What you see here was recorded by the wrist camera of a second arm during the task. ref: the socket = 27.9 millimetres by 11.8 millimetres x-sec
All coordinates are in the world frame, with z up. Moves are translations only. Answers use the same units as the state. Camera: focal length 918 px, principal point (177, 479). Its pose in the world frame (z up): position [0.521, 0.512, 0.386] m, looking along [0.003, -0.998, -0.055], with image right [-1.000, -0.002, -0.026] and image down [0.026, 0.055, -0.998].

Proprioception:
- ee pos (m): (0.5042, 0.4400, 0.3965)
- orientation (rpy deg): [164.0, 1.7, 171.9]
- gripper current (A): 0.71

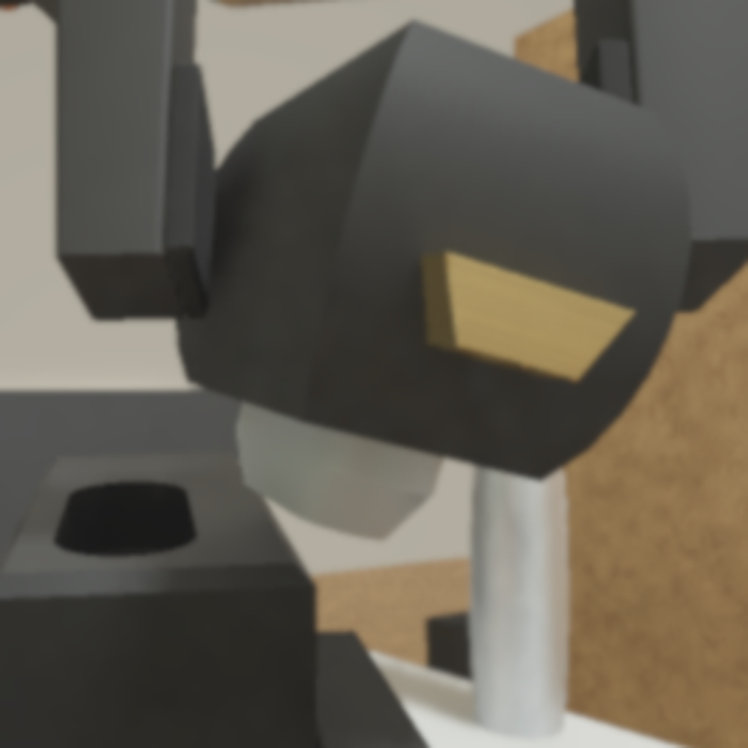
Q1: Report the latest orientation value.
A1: [164.0, 1.7, 171.9]
